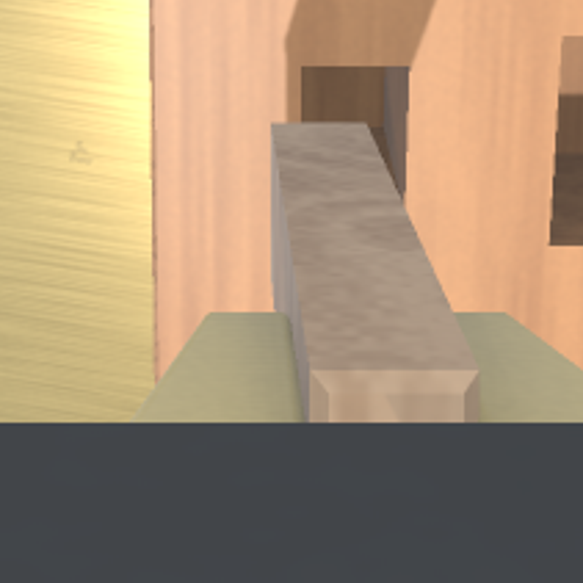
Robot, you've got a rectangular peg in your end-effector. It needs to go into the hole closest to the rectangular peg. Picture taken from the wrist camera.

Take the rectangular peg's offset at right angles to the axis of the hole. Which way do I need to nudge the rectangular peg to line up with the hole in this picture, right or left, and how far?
Right, 3.6 mm
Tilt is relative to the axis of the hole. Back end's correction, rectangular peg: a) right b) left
b
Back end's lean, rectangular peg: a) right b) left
a
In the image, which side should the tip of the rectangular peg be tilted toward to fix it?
Right
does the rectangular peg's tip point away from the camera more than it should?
yes
